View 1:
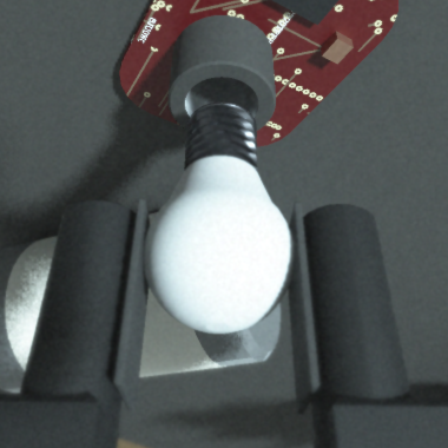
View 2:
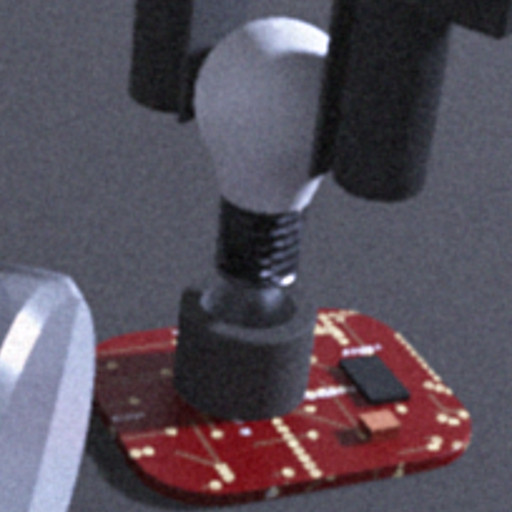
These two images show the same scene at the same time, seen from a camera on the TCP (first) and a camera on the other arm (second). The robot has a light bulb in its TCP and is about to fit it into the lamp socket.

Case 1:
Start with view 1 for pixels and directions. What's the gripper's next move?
It's lined up and straight, so push it straight in.
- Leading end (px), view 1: (221, 125)
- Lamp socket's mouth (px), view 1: (221, 105)
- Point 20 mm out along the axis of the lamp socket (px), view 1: (220, 196)
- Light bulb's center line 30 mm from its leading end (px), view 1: (218, 286)
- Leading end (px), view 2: (255, 269)
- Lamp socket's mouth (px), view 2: (249, 304)
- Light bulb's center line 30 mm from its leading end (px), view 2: (280, 66)
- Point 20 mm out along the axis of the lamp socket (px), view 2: (264, 175)
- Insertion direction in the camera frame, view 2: [-0.09, 0.86, 0.51]
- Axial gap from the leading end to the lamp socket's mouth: 5.4 mm
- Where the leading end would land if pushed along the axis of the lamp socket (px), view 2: (251, 303)
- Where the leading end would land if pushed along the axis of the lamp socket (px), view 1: (222, 103)
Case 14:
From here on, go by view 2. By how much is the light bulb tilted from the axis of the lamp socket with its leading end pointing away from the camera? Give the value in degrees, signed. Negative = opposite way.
0
